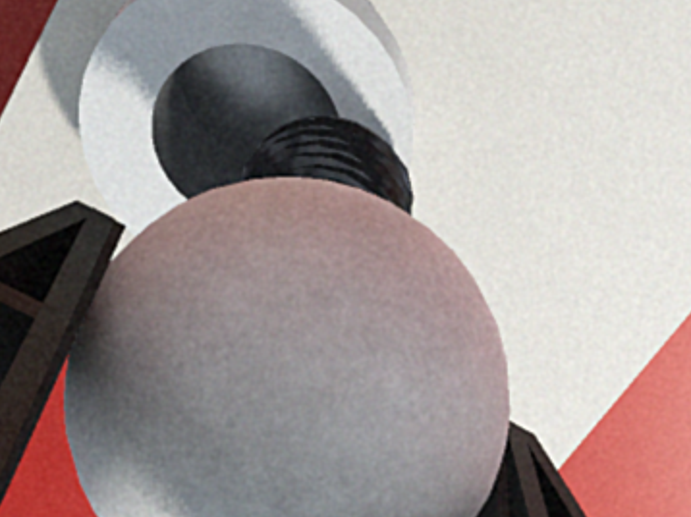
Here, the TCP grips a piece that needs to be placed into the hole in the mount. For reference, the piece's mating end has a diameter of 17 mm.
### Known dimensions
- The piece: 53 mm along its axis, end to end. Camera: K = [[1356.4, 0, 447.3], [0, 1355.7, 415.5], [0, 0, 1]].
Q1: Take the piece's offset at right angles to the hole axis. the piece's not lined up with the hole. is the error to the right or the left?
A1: to the right
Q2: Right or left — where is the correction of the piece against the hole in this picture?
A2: Left
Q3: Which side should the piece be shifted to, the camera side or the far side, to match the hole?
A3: The camera side, 2.7 mm.
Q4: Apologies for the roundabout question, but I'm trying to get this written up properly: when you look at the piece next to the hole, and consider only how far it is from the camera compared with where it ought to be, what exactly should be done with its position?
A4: Move it closer to the camera
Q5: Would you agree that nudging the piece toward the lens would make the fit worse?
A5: No
